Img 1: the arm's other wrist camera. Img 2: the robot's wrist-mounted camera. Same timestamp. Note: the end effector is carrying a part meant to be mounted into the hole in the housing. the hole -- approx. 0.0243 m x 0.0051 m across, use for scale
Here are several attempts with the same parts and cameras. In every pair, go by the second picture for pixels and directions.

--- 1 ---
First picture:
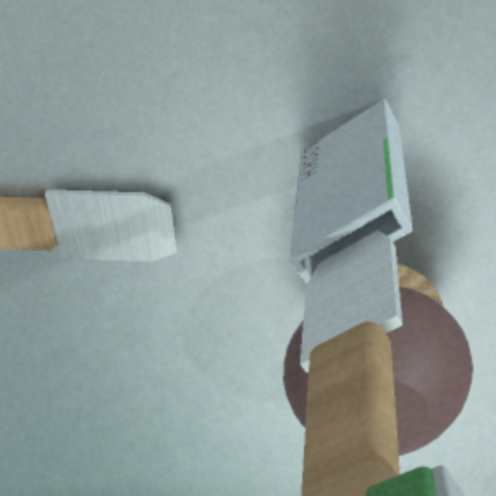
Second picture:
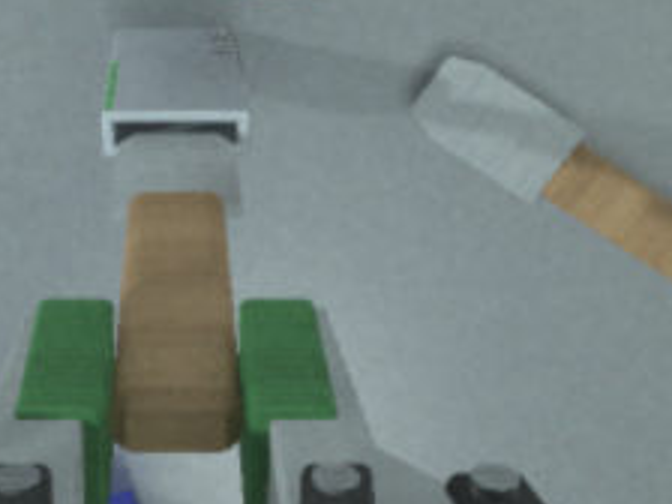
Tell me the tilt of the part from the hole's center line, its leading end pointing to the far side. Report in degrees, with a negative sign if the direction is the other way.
0
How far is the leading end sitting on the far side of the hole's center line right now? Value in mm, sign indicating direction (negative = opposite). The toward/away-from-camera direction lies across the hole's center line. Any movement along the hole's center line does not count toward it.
0.0
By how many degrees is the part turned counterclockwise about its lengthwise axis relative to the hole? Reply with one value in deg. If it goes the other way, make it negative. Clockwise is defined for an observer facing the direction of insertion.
0
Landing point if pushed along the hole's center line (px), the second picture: (176, 133)

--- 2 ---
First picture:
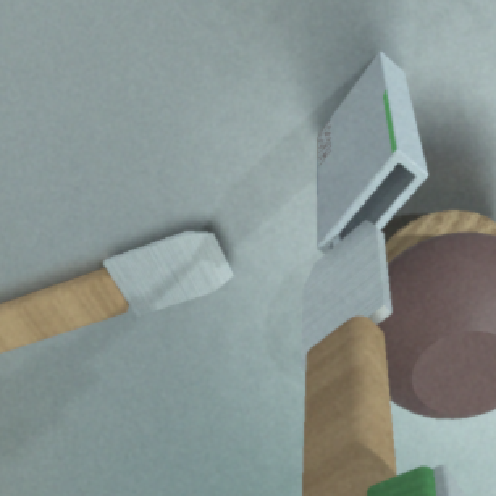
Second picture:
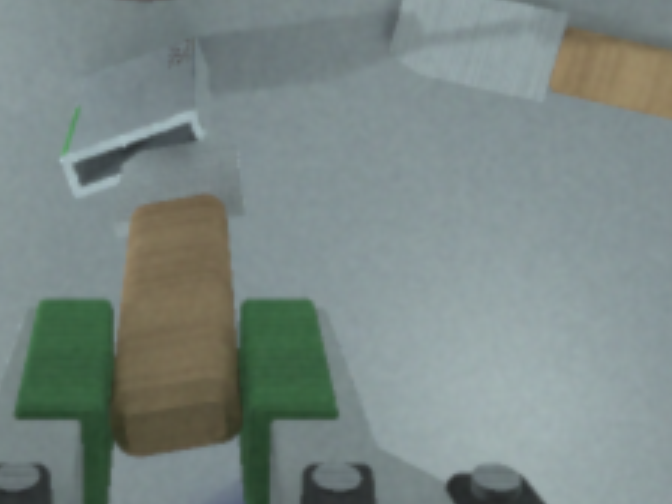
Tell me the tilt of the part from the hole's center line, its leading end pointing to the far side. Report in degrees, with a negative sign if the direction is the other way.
-1
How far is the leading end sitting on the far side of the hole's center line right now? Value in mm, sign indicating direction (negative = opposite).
-2.8
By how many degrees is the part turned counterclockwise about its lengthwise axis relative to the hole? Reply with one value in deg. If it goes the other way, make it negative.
-10
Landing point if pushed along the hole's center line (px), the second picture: (180, 145)

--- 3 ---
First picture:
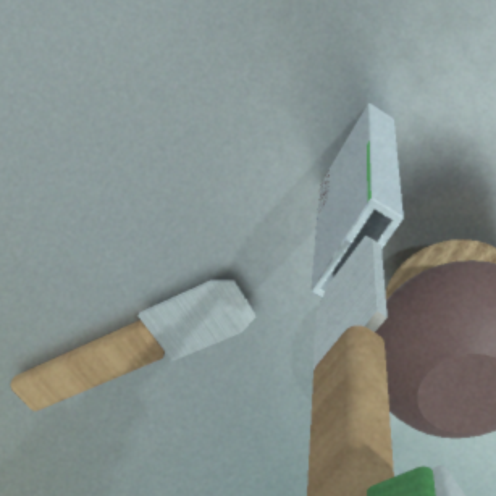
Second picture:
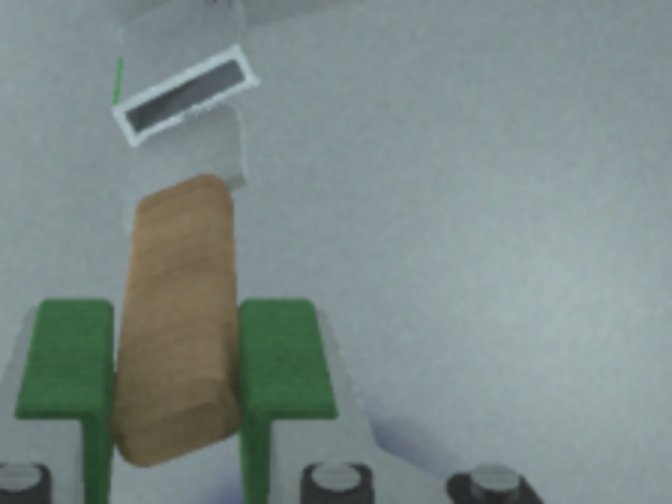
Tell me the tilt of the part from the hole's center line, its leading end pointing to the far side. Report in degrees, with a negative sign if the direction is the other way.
-1
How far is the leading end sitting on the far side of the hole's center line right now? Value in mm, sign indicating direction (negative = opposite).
2.8
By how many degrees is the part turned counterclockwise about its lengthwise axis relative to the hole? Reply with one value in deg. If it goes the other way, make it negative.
-4
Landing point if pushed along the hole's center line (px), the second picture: (187, 110)

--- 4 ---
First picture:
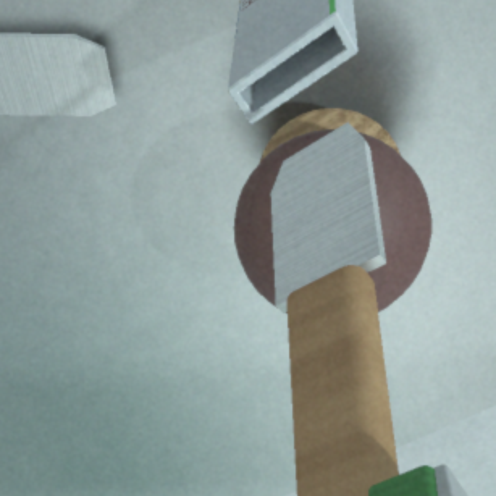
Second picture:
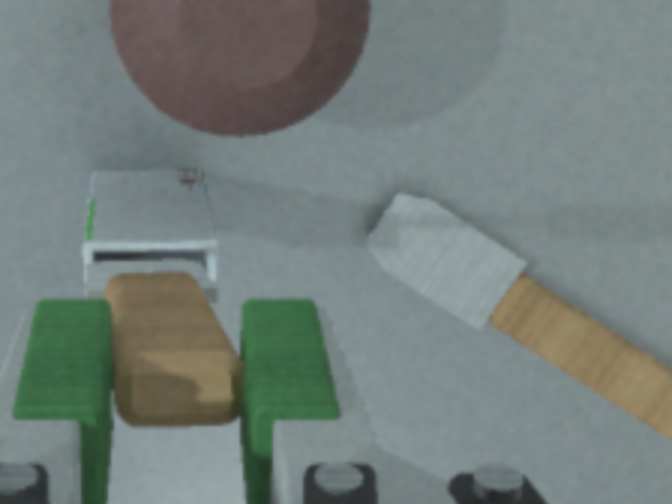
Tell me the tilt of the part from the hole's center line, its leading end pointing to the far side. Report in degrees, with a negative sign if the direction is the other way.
9
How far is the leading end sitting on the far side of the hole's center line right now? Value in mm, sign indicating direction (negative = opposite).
-6.8
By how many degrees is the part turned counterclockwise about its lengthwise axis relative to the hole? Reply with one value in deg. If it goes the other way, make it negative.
0
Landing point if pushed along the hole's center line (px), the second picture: (141, 231)

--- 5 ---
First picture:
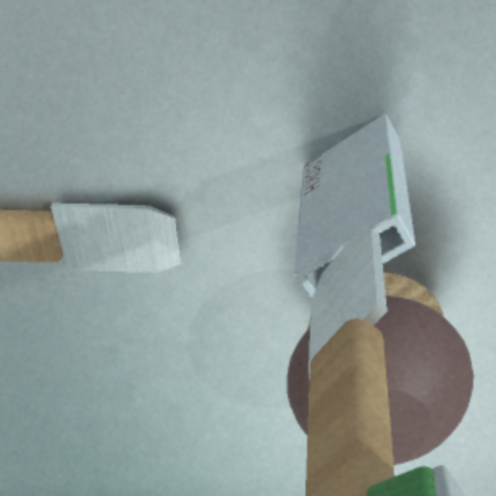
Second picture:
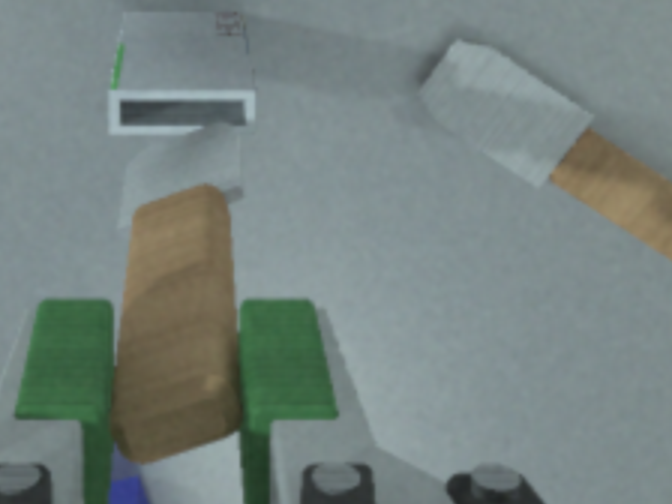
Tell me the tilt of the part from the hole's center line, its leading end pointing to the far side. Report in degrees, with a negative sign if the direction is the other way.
0
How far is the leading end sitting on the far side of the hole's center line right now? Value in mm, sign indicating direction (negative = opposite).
4.2
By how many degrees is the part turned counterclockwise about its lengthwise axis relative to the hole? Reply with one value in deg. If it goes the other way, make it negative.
21
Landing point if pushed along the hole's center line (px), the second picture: (183, 133)
